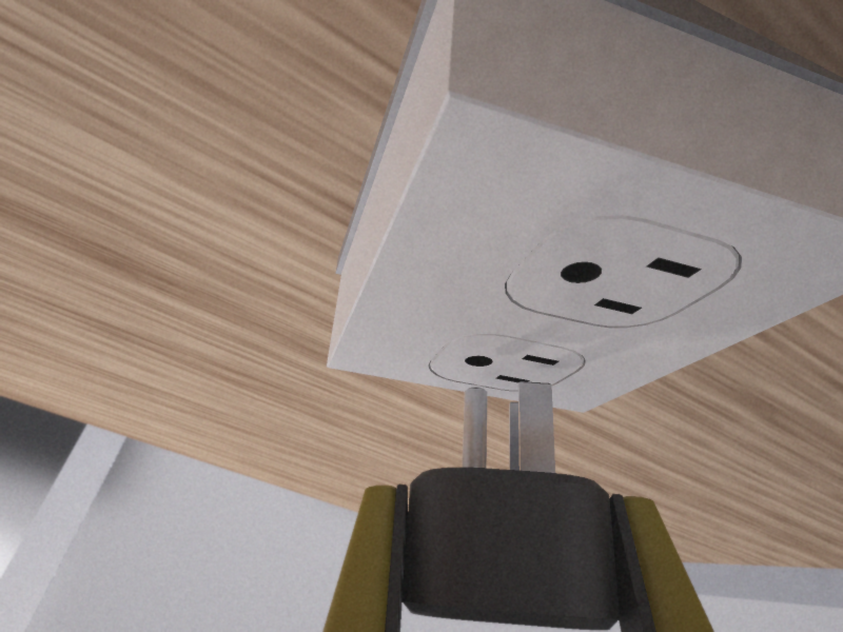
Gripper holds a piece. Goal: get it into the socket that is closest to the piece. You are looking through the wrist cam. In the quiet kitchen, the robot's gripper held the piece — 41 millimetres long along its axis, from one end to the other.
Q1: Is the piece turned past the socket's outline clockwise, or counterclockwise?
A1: counterclockwise
